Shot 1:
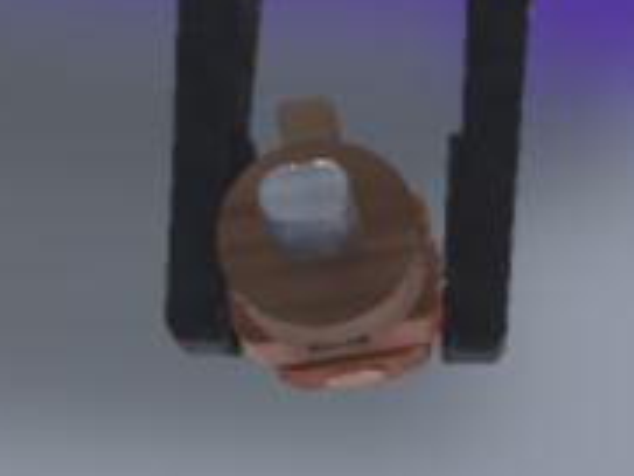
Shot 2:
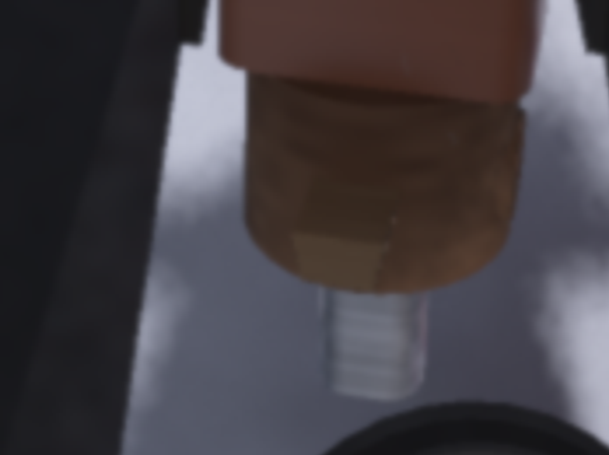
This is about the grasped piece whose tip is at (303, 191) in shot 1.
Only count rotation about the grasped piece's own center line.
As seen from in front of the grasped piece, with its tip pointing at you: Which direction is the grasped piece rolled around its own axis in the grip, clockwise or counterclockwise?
counterclockwise
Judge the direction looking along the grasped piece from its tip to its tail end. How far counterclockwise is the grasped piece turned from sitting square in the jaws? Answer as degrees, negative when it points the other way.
11
